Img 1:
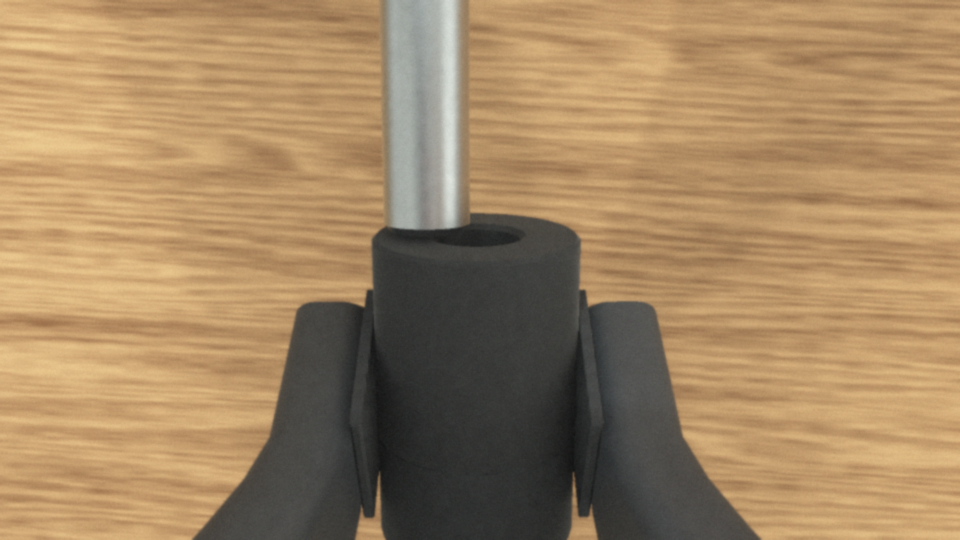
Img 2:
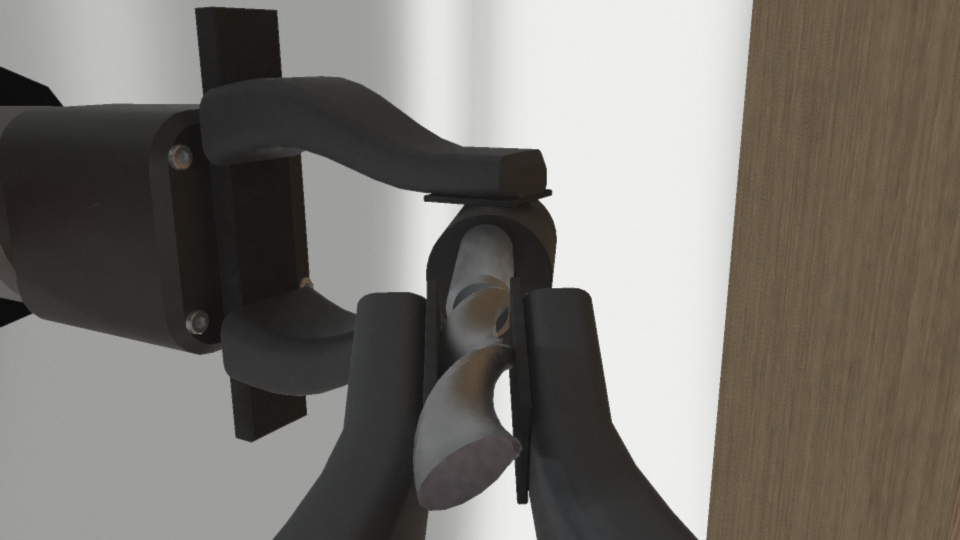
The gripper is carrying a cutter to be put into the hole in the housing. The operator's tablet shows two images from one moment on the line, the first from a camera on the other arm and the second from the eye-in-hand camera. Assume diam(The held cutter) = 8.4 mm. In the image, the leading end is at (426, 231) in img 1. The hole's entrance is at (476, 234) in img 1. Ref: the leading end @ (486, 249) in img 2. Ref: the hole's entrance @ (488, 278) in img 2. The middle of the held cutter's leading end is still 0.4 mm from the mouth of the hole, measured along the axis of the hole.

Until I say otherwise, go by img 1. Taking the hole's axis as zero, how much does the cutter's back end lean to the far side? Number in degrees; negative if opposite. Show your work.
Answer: If it were straight, the cutter would be seen about 77° from end-on
It's seen about 81° from end-on
Its back end leans 81 - 77 = 4° to the far side, so its leading end points to the near side
So: +4

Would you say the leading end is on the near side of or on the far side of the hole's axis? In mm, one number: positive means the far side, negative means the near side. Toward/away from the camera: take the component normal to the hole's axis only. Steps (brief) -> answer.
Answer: Img 1: leading end at (426, 231), hole at (476, 234)
Img 2: leading end at (486, 249), hole at (488, 278)
Let g be the gap along the axis, d the offset away from img 1's camera, and s the offset to the right in img 1
s ≈ -4.8 mm
In img 1 it looks 0.3 mm out along the axis: 0.97 g + 0.24 d + 0.01 s = 0.3
In img 2 it looks -2.1 mm across the axis (right is positive): 0.91 d + 0.41 s = -2.1
Solving: g = 0.4 mm, d = -0.1 mm
So: -0.1

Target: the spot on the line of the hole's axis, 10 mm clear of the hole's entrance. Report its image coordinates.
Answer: (476, 132)

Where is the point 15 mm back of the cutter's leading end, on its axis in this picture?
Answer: (425, 75)

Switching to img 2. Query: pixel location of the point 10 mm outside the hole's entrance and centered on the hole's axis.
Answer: (482, 294)

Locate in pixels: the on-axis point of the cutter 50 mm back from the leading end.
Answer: (476, 349)

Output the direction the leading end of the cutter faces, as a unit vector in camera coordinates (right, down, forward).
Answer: [0.03, -0.23, 0.97]

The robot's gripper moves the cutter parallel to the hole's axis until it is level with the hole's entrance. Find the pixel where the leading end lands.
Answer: (486, 248)

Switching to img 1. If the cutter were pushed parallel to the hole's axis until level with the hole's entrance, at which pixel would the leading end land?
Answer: (427, 235)
